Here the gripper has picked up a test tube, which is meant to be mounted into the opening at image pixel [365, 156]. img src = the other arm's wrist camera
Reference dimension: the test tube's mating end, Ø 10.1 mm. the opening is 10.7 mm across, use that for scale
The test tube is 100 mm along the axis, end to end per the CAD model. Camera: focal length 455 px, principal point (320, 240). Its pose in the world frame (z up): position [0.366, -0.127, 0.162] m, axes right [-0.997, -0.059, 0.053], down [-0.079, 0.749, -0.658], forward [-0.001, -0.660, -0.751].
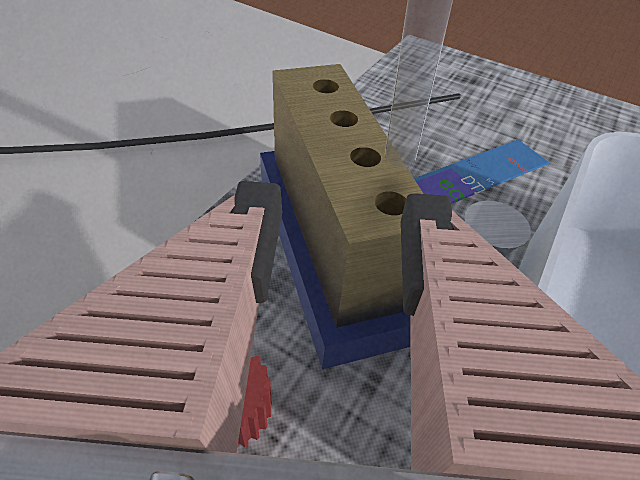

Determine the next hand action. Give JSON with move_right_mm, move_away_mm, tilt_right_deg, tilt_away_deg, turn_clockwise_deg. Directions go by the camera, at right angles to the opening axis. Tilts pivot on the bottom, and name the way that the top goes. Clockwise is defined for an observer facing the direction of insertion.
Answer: {"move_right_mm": -11.2, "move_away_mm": 5.8, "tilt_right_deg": 2, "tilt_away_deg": 8, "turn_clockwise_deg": 0}
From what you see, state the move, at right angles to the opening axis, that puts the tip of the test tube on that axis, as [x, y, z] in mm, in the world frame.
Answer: [10.2, -7.4, 0.0]
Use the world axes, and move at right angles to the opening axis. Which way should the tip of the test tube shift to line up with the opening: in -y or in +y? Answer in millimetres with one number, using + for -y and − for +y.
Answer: 7.4
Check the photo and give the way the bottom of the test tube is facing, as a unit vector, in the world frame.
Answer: [-0.06, -0.13, -0.99]
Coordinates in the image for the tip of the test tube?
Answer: (400, 156)
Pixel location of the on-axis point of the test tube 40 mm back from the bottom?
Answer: (422, 41)
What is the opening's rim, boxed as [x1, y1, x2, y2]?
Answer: [350, 147, 381, 167]
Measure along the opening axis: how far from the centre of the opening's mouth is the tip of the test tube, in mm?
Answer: 7.0 mm
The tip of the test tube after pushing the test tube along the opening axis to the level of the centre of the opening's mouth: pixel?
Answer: (396, 173)
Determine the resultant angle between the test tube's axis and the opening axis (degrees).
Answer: 8 degrees
